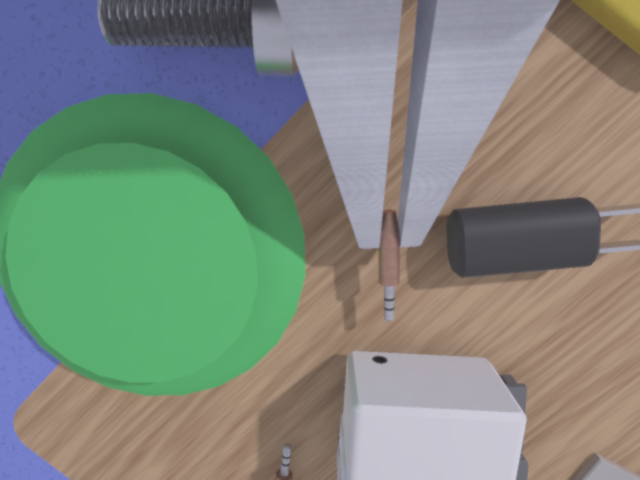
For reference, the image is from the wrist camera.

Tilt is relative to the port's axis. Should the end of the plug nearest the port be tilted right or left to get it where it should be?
left
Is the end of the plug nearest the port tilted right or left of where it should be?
right
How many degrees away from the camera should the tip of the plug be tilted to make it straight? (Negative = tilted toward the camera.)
-3.4°
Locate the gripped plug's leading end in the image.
(389,319)
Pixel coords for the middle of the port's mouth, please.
(379,359)
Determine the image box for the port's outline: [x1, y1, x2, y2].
[374, 357, 385, 362]
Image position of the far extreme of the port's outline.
(380,357)
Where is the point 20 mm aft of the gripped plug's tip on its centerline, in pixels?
(388,265)
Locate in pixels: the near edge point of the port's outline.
(379,362)
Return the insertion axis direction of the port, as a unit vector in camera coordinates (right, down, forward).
[-0.05, 0.97, 0.25]
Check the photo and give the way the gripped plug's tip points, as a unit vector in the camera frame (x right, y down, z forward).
[0.05, 0.96, 0.29]
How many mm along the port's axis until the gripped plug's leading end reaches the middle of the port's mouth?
16.1 mm
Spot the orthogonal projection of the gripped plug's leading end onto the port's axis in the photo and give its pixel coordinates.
(383,318)
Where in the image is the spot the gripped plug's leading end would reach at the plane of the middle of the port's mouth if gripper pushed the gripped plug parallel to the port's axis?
(385,361)
